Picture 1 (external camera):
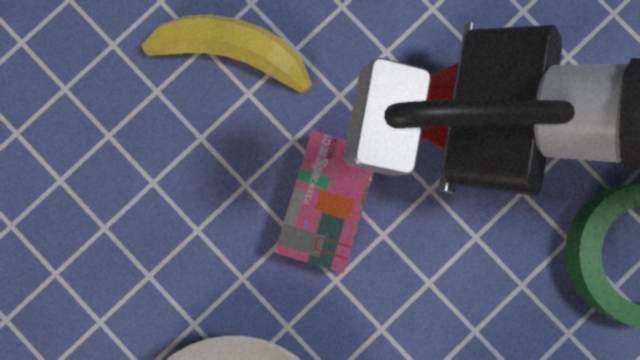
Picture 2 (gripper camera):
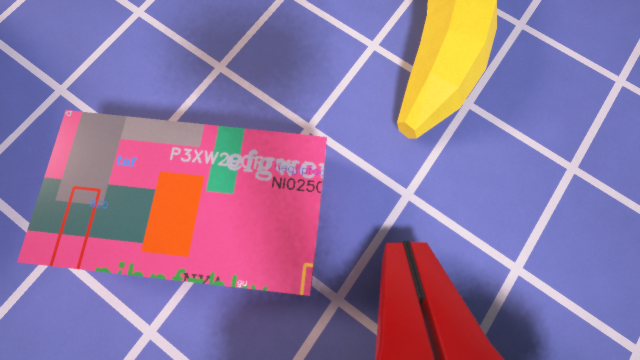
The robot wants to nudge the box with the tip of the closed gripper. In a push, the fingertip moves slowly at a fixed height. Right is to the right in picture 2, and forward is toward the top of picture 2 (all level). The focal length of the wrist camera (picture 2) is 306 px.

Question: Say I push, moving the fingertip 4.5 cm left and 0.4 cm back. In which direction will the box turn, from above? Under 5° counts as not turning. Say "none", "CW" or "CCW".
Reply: CW
